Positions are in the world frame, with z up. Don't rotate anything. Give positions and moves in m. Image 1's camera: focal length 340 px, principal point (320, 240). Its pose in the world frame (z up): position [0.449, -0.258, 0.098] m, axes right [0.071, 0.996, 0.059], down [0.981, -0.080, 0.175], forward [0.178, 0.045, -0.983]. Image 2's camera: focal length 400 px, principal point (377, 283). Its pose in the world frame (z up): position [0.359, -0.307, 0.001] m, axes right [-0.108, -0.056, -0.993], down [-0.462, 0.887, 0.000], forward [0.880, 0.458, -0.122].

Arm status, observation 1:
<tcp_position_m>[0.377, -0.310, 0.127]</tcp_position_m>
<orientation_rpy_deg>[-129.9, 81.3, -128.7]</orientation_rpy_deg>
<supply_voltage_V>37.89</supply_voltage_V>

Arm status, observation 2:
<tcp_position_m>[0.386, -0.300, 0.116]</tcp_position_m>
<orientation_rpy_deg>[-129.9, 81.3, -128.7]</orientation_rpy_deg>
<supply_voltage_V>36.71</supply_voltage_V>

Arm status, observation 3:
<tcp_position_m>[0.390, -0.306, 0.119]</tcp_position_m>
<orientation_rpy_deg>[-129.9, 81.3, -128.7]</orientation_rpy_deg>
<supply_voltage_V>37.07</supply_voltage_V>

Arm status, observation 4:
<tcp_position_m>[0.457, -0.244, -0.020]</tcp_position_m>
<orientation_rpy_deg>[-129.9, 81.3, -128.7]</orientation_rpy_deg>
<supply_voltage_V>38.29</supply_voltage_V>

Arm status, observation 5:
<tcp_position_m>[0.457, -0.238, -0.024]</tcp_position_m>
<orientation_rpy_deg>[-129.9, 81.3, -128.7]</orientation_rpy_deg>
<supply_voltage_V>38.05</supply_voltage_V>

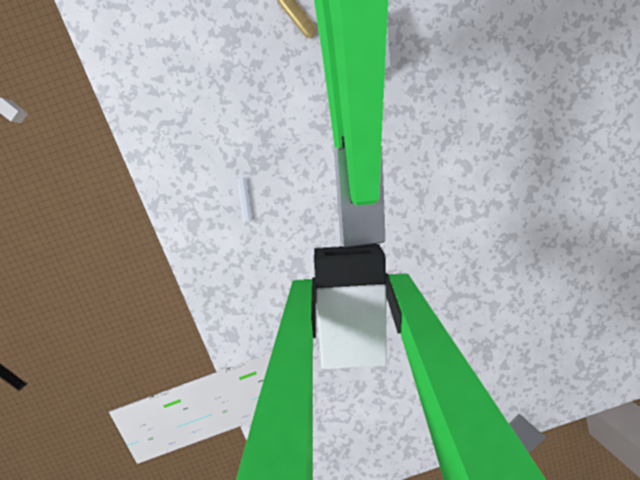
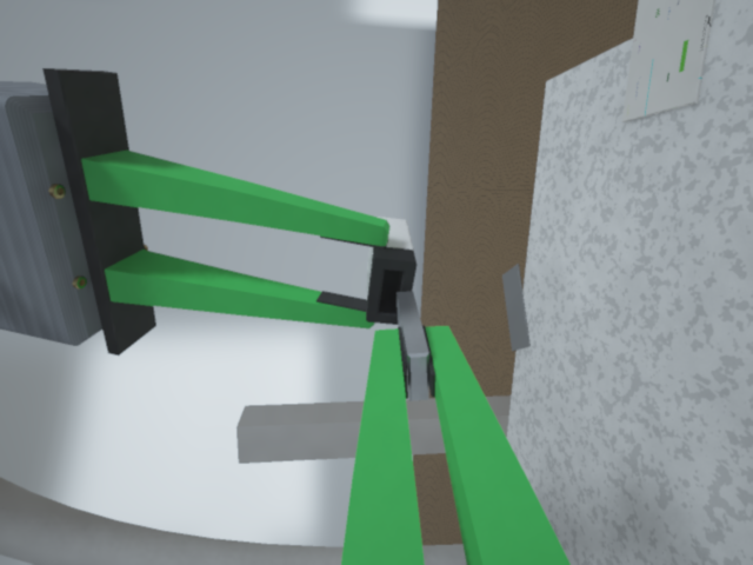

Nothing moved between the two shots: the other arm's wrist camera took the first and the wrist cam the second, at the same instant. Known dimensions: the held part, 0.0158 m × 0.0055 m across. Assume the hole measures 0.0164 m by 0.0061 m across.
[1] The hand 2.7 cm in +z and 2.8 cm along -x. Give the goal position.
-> [0.429, -0.238, 0.003]
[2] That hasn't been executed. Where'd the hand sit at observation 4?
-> [0.457, -0.244, -0.020]
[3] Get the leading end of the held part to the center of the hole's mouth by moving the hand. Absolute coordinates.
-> [0.458, -0.244, -0.019]
